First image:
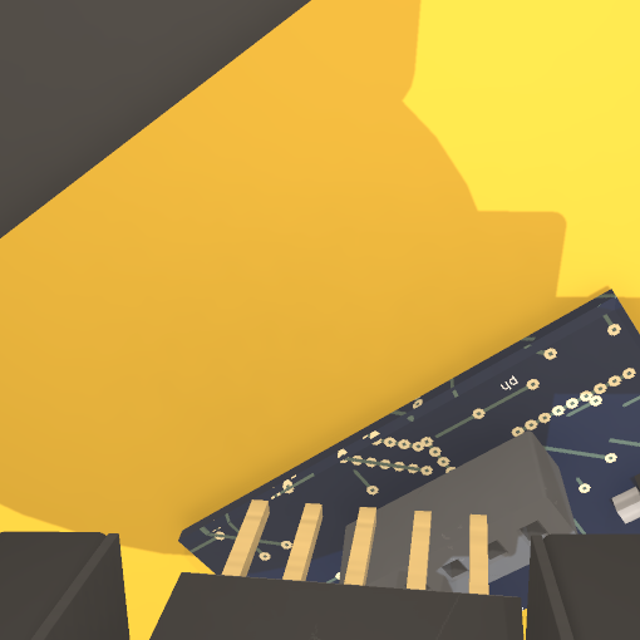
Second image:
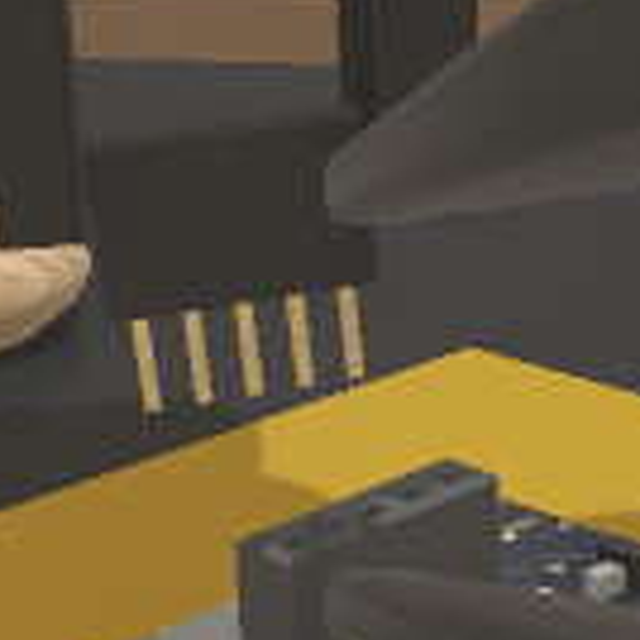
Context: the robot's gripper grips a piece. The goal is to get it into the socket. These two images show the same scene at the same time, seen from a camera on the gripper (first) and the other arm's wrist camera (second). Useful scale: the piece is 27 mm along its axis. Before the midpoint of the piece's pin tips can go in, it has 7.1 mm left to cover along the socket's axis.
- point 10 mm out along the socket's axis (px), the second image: (368, 408)
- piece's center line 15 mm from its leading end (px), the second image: (234, 247)
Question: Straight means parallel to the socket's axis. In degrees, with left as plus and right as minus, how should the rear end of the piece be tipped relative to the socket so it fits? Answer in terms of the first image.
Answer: -4.7°
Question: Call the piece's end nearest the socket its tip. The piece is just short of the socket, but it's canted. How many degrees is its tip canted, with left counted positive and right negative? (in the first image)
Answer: -4.7°
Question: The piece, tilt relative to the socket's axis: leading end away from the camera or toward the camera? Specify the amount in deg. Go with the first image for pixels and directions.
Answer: 0.2° toward
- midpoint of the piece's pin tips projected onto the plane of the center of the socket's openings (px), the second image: (258, 458)
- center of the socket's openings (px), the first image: (454, 571)
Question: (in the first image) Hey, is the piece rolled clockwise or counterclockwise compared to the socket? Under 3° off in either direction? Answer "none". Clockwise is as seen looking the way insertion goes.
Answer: clockwise
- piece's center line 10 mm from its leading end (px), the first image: (350, 607)
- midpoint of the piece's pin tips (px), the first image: (368, 513)
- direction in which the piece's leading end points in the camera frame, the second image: [0.11, 0.93, 0.35]
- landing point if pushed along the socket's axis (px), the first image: (372, 461)
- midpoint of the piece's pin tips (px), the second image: (255, 391)
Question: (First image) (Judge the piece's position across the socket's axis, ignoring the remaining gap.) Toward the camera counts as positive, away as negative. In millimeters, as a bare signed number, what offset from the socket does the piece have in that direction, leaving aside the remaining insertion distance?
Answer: 15.6
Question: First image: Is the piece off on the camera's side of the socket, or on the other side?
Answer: the camera's side
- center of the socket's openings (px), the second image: (372, 508)
